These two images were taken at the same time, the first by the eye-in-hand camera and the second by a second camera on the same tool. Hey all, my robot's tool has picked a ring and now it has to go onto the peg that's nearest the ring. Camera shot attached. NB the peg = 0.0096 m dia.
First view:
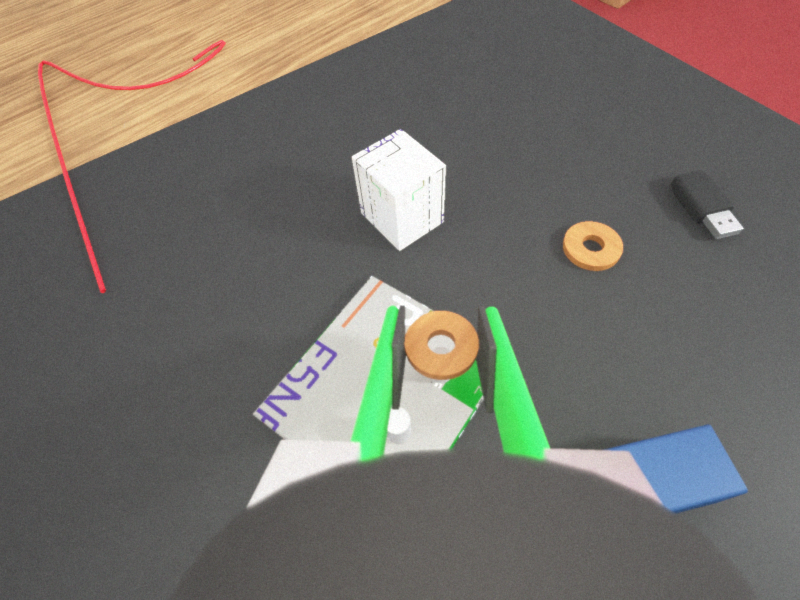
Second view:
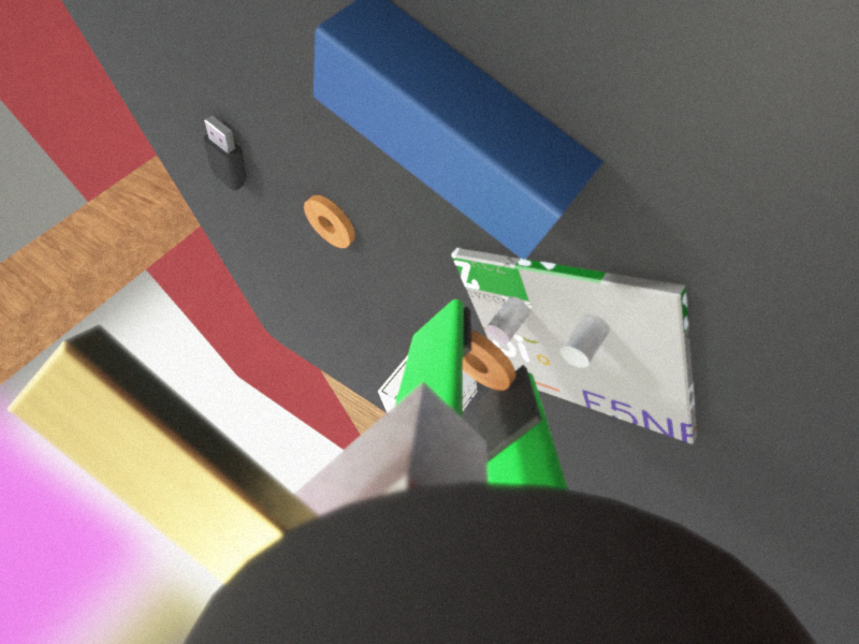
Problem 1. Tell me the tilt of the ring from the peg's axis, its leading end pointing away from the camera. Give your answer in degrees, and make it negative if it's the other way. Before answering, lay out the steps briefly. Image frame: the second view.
Leading end at [482, 354]
10 mm back along its center line: [465, 376]
If it were straight, that would be at [466, 376]
The difference has a component of 0.6 px further from the camera
At about 1.16 px/mm, that's 0.6 / 1.16 = 0.5 mm
Its tail end leans asin(0.5 / 10) = 3° that way, so its leading end points nearer to the camera
So: -3
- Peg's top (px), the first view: [440, 357]
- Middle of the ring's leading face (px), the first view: [441, 347]
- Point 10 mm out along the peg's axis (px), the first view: [441, 346]
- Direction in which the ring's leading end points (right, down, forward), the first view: [0.05, 0.57, 0.82]
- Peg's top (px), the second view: [497, 334]
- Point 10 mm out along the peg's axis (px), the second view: [481, 355]
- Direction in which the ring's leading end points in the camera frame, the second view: [0.61, -0.70, 0.38]
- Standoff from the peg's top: 9.4 mm
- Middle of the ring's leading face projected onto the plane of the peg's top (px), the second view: [497, 335]
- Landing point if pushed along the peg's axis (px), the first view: [440, 357]

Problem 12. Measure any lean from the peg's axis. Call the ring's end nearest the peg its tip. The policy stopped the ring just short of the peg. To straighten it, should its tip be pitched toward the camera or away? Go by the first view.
Its tip should be pitched away from the camera.
